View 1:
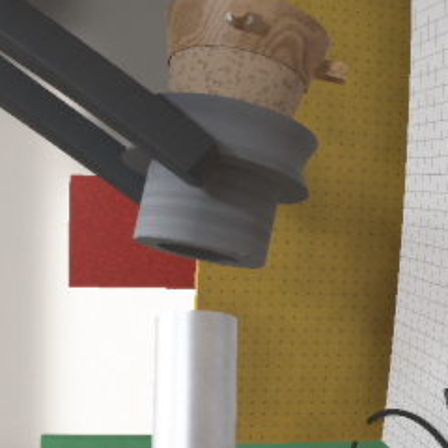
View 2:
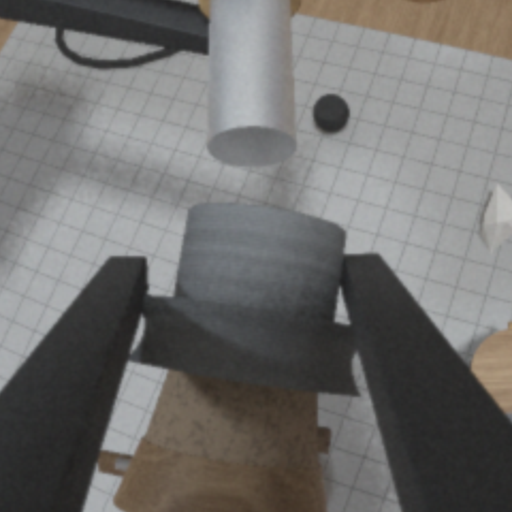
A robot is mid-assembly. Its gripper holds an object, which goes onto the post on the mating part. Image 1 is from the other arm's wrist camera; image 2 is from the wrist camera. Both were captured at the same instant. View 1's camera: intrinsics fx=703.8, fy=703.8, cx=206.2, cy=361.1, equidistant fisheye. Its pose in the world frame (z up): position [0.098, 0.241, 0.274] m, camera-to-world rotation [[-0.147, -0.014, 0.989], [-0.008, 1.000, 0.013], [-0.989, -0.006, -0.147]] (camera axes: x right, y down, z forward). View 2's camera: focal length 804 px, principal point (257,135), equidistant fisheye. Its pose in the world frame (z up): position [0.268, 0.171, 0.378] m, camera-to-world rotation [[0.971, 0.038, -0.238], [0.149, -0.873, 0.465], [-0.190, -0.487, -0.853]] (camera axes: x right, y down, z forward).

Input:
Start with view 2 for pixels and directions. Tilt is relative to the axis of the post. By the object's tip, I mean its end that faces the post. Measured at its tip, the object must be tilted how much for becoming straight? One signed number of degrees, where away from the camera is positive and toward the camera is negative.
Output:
+12°
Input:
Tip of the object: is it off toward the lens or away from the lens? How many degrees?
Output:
Toward the lens, 12°
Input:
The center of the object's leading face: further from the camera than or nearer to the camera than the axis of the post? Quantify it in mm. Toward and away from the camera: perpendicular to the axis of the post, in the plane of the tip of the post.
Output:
further, 0.2 mm
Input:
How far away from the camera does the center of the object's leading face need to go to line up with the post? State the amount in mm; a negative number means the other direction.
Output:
-0.2
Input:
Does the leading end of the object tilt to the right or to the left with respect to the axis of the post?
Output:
right
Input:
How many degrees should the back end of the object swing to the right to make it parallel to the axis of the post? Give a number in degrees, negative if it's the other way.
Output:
10
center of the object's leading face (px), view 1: (198,253)
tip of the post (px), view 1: (196,319)
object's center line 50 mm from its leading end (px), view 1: (247,31)
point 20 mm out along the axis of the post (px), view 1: (197,222)
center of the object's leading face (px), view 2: (267,222)
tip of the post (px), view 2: (252,147)
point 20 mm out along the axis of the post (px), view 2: (253,254)
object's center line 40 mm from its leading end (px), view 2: (230,457)
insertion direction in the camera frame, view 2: [-0.01, -0.88, 0.47]
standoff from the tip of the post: 14.2 mm
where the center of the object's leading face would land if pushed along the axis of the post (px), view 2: (265,147)
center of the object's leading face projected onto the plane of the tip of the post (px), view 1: (197,321)
